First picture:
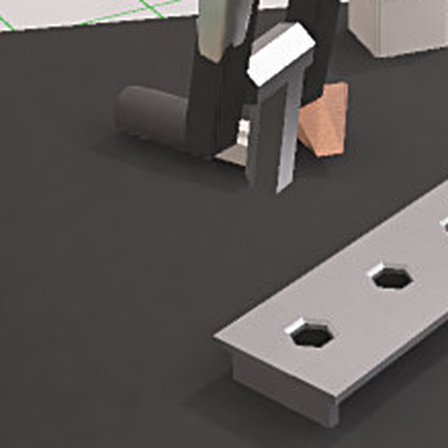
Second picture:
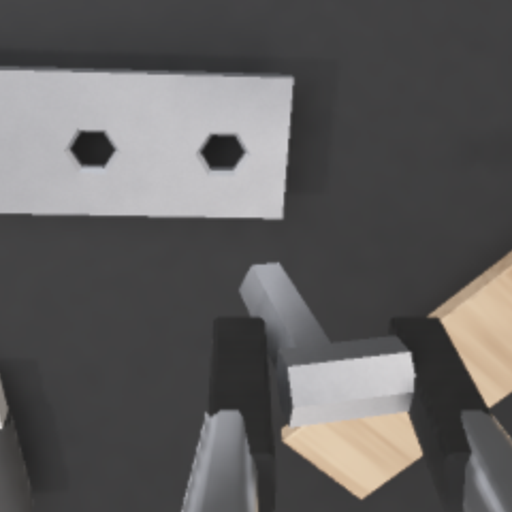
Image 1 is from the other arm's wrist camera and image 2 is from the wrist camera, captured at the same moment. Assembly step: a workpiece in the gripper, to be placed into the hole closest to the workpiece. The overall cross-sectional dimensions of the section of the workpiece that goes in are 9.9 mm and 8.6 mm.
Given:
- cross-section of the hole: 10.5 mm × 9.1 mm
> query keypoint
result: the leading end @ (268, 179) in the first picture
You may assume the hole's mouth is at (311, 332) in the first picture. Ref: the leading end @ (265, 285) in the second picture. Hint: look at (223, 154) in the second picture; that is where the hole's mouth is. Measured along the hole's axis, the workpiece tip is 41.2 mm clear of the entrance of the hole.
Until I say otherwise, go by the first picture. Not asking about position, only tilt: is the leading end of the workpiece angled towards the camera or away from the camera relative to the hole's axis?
away
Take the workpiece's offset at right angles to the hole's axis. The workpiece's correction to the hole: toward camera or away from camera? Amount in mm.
Away from camera, 1.6 mm.
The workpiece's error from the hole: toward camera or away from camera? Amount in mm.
Toward camera, 1.6 mm.
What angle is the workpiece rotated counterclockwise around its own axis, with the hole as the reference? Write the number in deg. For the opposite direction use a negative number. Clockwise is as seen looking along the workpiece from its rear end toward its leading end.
3
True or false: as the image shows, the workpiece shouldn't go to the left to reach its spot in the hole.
True
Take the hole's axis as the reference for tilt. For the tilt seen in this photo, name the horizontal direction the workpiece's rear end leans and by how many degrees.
Right, 6°
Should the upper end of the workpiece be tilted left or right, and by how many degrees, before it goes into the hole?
Left, 6 degrees
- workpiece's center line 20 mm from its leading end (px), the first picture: (274, 109)
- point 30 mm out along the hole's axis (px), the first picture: (308, 219)
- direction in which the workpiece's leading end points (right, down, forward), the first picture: [-0.14, 0.66, 0.74]
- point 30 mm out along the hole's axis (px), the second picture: (226, 226)
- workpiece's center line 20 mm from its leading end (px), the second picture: (293, 335)
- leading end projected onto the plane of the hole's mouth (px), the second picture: (251, 175)
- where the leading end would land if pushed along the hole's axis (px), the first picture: (275, 338)
